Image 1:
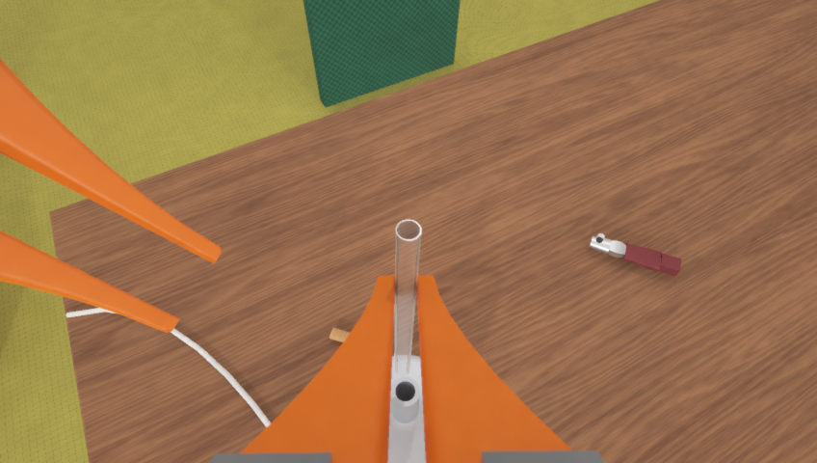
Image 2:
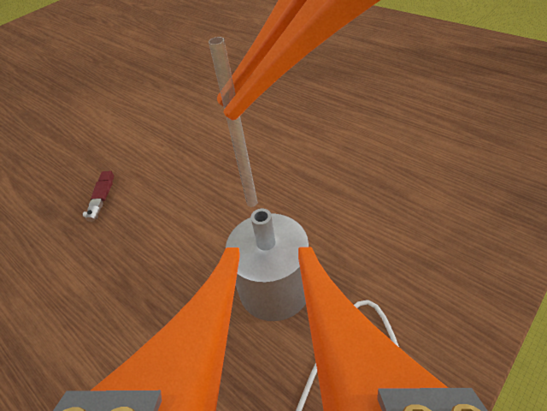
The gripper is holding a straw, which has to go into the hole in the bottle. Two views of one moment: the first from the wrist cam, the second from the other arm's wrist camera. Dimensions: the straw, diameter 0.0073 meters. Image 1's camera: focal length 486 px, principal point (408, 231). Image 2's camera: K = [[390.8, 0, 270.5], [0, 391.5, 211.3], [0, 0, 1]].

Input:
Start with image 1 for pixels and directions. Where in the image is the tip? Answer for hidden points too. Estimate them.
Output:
(402, 368)

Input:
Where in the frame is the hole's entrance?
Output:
(405, 391)

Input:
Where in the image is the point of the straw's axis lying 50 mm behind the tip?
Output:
(404, 321)

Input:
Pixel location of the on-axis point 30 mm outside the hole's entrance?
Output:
(405, 369)

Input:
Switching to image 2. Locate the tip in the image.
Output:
(252, 202)

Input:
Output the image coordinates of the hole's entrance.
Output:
(261, 216)

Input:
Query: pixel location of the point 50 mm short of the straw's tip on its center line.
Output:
(238, 142)

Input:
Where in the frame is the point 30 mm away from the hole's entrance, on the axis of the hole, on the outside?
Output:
(255, 186)

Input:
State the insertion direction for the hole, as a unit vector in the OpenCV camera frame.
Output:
[0.10, 0.65, 0.75]

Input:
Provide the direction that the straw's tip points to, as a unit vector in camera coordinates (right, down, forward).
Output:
[0.11, 0.66, 0.75]

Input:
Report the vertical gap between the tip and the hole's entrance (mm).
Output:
18.0 mm

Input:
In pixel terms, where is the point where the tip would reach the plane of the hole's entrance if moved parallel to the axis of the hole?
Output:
(255, 220)

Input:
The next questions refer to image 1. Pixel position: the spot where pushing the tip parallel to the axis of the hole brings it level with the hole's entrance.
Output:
(402, 381)

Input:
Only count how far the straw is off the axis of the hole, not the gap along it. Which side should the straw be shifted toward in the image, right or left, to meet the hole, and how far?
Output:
Right, 1.6 mm

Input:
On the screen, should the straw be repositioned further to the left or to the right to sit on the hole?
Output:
It should be repositioned further to the right.

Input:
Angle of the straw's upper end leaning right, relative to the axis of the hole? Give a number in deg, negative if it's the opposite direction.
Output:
+1

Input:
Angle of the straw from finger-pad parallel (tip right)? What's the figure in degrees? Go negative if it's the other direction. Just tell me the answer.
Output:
-1

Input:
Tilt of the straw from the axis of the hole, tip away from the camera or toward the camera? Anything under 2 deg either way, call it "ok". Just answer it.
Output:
ok

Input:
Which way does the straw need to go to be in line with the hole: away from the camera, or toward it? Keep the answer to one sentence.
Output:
It needs to go toward the camera.

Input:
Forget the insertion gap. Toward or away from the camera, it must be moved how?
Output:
Toward the camera

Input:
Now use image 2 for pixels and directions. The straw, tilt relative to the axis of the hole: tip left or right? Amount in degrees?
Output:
0 deg
